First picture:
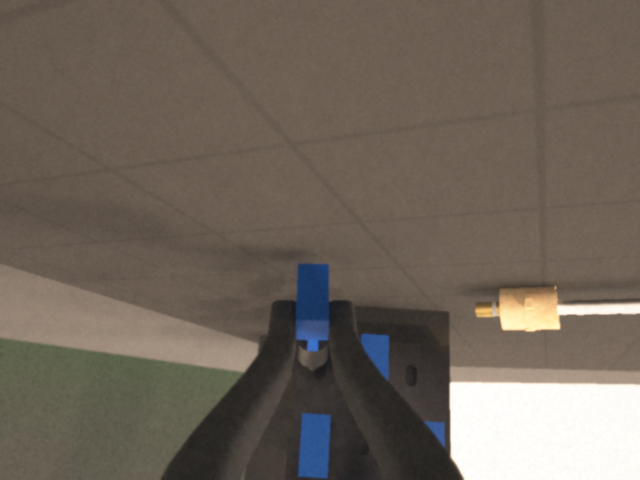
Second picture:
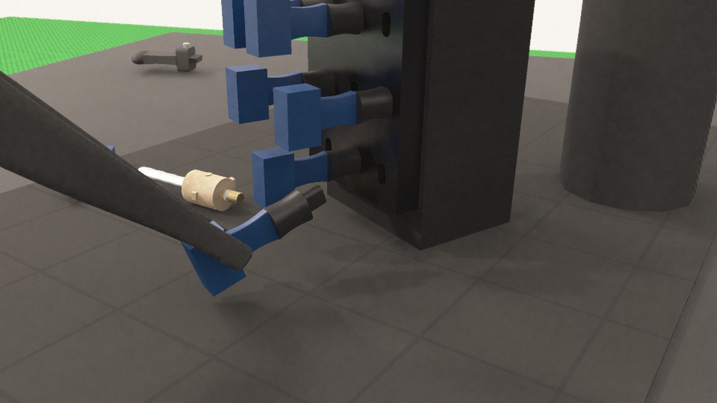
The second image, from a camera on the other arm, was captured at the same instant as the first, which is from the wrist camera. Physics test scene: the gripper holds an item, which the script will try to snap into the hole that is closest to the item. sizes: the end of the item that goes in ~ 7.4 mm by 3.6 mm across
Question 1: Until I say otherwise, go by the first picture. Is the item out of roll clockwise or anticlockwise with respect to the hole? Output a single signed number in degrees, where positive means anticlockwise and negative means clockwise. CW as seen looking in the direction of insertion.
+3
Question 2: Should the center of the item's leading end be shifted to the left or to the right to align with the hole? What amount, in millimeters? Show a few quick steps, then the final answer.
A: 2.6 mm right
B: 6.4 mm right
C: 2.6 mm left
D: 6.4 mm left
Tip at [312, 361], hole at [320, 369]
Gap along the axis ≈ 27.4 mm
Pushed straight in, it lands at [314, 367]
Its miss has a component of 6.3 px to the left
Scale that way ≈ 2.45 px/mm
Offset = 6.3 / 2.45 = 2.6 mm
Answer: A
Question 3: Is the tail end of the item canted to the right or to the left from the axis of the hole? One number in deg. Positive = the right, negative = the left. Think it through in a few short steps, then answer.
Tip at [312, 361]
30 mm back along its center line: [312, 321]
If it were straight, that would be at [311, 351]
The difference has a component of 1.6 px to the right
At about 3.2 px/mm, that's 1.6 / 3.2 = 0.5 mm
Its tail end leans asin(0.5 / 30) = 1° that way, so its tip points to the left
Answer: +1
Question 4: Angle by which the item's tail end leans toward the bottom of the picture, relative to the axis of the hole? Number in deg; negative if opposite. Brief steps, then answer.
Tip at [312, 361]
30 mm back along its center line: [312, 321]
If it were straight, that would be at [311, 351]
The difference has a component of 30.2 px toward the top of the picture
At about 3.22 px/mm, that's 30.2 / 3.22 = 9.4 mm
Its tail end leans asin(9.4 / 30) = 18° that way, so its tip points toward the bottom of the picture
Answer: -18
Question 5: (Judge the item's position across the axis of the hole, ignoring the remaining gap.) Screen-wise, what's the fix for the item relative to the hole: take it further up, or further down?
Take it further down on the screen.
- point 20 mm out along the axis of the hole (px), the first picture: [320, 365]
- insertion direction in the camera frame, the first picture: [0.02, 0.32, 0.95]
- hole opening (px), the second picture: [381, 174]
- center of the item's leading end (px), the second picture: [321, 193]
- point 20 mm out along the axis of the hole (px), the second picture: [335, 185]
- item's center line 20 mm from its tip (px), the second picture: [273, 222]
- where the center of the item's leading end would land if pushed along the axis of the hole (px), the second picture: [385, 178]
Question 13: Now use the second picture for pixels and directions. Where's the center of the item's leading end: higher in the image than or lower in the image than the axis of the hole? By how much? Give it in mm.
1.7 mm lower
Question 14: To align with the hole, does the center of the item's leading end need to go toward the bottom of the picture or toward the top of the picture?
up
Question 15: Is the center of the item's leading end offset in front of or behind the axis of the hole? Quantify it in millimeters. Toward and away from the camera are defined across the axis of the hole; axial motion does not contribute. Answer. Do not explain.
2.1 mm in front
